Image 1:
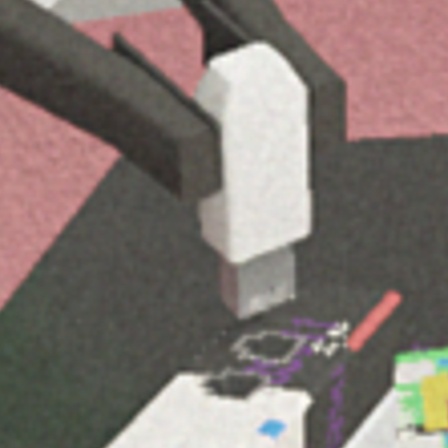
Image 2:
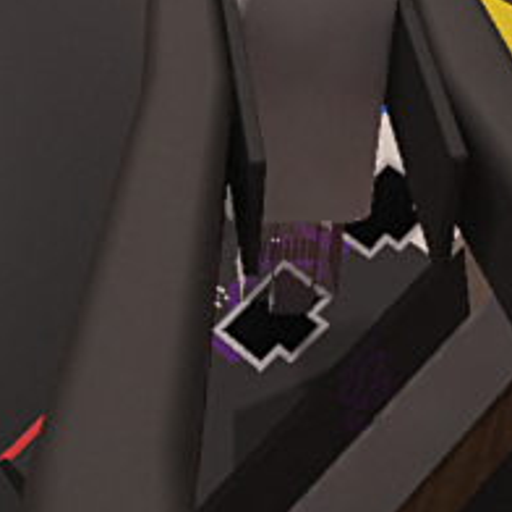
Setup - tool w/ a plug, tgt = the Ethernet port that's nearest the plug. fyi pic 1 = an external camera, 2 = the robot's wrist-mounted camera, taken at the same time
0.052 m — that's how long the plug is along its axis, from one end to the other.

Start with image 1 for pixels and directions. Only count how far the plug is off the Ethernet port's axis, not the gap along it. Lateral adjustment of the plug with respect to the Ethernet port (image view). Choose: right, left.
Right

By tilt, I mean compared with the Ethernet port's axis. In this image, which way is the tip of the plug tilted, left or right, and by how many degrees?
Right, 4 degrees

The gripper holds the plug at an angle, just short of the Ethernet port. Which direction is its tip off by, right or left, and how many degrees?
Right, 4 degrees

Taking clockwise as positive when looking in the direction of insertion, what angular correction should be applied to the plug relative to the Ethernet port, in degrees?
-39°

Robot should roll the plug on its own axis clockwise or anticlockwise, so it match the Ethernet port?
anticlockwise

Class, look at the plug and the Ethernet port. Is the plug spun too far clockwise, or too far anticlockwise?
clockwise

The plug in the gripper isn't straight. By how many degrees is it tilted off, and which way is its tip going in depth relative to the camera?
18°, tip away from the camera
